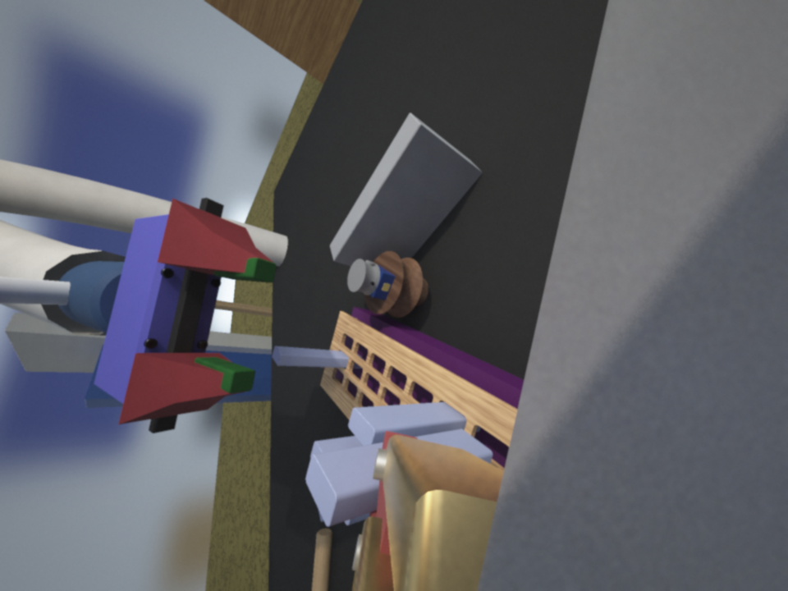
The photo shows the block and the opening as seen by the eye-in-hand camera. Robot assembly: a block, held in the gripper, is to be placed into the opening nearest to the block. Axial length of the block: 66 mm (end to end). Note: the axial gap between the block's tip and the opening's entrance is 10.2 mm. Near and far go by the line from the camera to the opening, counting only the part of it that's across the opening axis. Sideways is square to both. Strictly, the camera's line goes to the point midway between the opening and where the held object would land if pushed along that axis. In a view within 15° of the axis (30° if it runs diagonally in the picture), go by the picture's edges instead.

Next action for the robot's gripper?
It's lined up and straight, so slide it straight in.

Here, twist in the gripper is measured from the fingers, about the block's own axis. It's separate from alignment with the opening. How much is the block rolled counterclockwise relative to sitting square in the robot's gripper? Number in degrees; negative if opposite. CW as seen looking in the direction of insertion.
-5

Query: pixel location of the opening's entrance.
(488, 446)

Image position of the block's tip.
(473, 449)

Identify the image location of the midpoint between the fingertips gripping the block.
(394, 464)

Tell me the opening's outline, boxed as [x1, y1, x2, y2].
[468, 422, 512, 472]

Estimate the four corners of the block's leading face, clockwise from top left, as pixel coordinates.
(460, 427), (493, 452), (487, 473), (454, 446)

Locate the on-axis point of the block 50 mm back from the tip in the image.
(370, 475)

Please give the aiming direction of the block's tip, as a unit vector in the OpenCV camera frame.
[0.77, 0.17, 0.61]

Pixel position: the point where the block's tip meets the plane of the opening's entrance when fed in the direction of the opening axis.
(487, 445)

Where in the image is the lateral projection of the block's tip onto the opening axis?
(474, 449)
